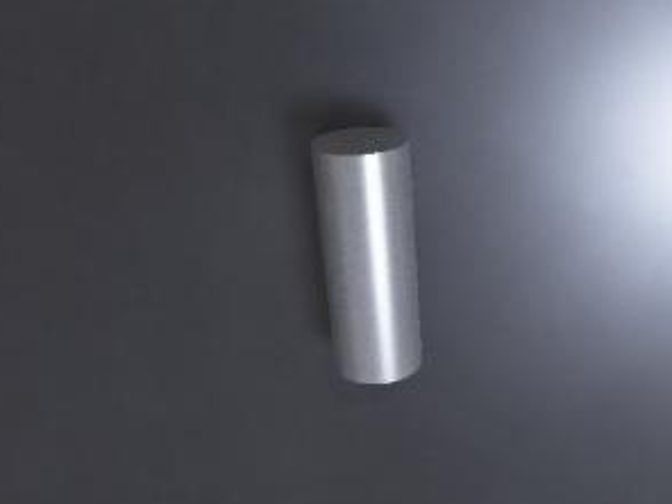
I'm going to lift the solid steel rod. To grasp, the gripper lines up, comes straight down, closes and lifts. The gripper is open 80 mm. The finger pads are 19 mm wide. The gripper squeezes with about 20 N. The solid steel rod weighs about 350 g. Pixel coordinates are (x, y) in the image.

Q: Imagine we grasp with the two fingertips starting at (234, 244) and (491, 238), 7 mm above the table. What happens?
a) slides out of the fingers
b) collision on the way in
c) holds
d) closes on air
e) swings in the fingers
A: c
